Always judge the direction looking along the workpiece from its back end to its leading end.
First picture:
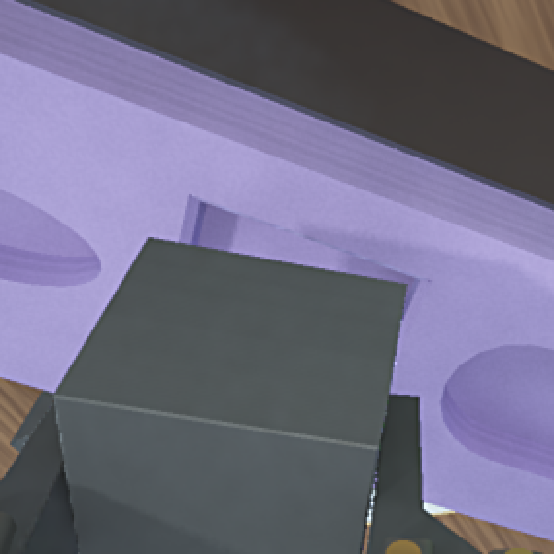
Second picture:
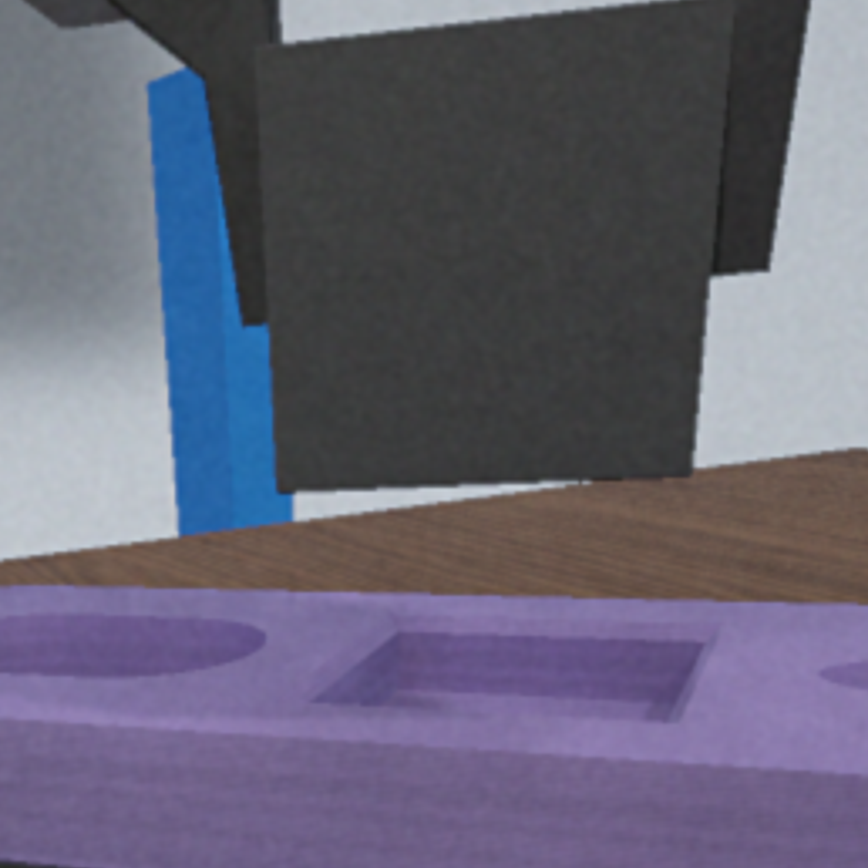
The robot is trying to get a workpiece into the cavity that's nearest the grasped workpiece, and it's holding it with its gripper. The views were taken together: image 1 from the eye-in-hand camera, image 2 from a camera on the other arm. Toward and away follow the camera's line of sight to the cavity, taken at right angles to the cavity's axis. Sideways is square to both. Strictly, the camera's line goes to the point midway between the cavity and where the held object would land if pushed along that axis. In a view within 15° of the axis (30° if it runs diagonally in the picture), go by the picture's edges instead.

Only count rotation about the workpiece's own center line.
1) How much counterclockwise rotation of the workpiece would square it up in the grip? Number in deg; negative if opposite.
5.5

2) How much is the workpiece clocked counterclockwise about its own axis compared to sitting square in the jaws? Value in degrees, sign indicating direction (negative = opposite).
-5.5
